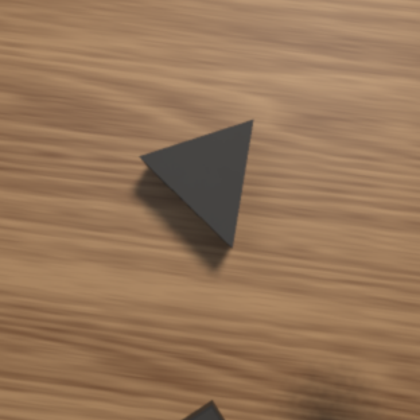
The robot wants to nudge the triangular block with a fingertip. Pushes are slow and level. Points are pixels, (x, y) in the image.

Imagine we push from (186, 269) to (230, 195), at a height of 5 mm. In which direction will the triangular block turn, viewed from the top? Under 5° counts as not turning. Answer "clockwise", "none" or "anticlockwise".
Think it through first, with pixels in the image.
In the image, it goes mostly up.
The center of mass is at (208, 178).
The push's line passes right of the center of mass.
Pushing up, right of the center of mass, turns it counterclockwise.
Answer: anticlockwise
